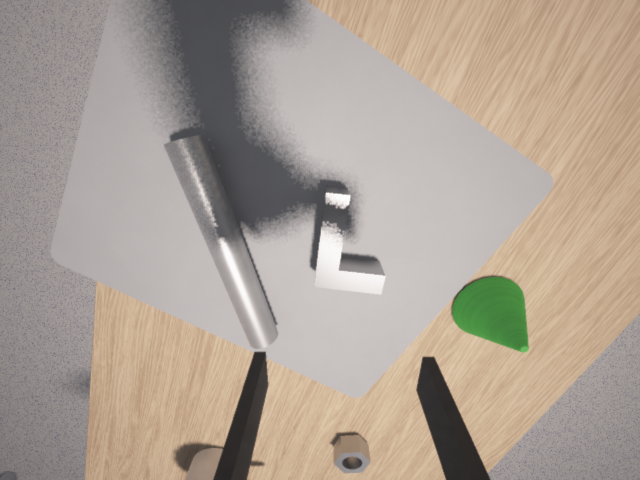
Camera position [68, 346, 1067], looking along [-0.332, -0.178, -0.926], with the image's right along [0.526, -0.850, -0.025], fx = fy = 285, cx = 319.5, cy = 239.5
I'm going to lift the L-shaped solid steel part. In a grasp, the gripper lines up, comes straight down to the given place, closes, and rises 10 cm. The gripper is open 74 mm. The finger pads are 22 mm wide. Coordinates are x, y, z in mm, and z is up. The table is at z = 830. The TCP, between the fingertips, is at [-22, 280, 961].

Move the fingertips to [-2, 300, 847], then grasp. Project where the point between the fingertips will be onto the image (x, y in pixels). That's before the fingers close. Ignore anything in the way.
[330, 233]

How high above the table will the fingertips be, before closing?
17 mm

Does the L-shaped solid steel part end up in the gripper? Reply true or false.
true
